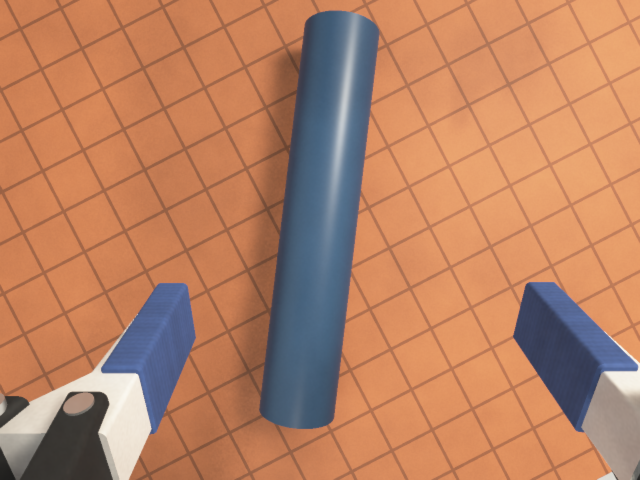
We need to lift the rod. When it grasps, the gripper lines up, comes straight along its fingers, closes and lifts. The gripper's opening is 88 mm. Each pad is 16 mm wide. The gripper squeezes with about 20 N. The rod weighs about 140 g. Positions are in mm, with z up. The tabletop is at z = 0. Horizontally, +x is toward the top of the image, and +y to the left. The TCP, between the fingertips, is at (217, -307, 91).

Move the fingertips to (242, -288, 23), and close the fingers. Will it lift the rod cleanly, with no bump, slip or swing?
Yes

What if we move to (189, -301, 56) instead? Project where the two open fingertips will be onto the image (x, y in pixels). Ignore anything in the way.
(204, 375) and (453, 374)

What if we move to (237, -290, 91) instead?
(128, 238) and (454, 237)

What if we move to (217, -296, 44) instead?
(200, 290) and (430, 289)

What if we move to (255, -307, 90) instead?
(193, 172) and (516, 171)

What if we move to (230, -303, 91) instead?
(178, 265) and (504, 264)

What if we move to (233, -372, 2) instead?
(382, 247) and (564, 247)

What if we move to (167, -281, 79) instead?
(117, 474) and (413, 472)

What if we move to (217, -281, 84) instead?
(108, 307) and (416, 306)
